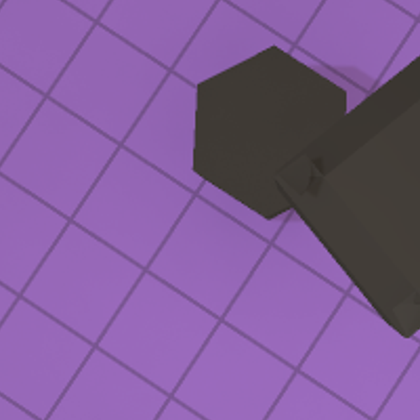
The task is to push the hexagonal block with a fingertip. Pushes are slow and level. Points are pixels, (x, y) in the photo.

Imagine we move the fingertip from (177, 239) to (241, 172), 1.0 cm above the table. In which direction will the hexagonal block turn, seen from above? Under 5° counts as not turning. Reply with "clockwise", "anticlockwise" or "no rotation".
no rotation
